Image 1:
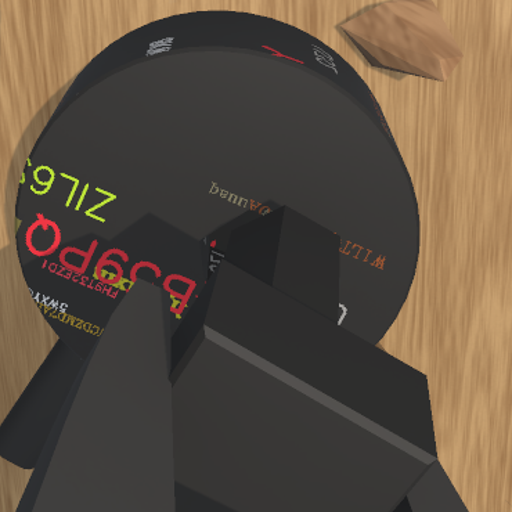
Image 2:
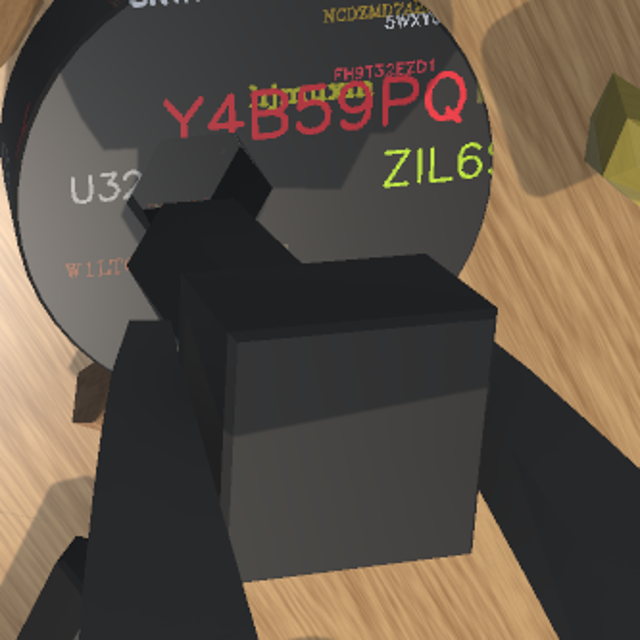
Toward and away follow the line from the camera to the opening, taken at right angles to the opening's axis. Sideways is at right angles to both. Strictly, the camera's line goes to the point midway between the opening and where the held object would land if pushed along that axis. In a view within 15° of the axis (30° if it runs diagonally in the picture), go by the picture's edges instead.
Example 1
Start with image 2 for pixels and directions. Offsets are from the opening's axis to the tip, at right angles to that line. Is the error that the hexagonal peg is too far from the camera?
Yes
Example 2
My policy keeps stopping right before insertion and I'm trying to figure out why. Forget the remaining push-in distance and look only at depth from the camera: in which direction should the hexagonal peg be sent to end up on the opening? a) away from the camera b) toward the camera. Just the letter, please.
b
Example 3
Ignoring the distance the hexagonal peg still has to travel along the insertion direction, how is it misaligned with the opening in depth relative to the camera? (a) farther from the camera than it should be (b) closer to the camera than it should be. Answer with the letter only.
a
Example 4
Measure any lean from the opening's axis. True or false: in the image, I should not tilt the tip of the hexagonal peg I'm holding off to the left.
True
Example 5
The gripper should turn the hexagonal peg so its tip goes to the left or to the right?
So the tip goes to the right.
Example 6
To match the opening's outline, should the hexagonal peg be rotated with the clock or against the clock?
against
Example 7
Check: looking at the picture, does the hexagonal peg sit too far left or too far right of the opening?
Too far left
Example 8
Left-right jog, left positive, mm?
-6.4 mm
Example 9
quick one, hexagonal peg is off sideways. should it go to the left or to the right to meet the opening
to the right
